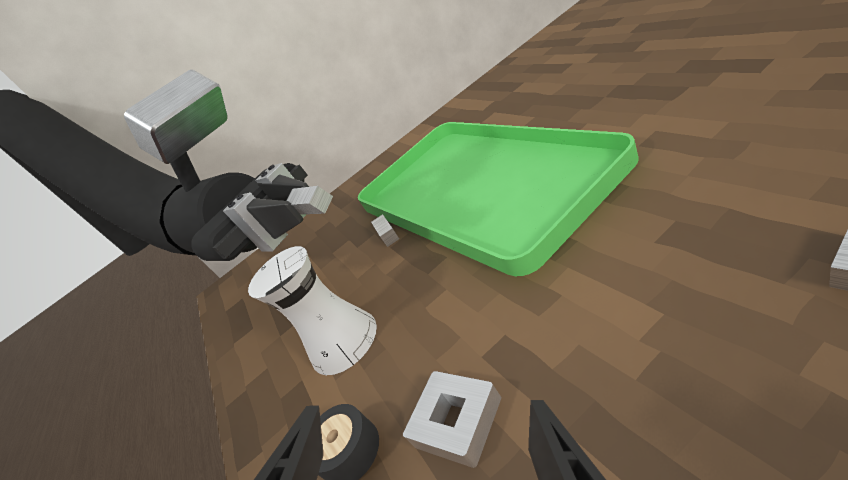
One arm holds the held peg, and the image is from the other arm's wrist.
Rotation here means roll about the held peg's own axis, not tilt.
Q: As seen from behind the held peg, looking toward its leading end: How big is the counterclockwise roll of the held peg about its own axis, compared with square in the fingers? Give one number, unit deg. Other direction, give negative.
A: -18
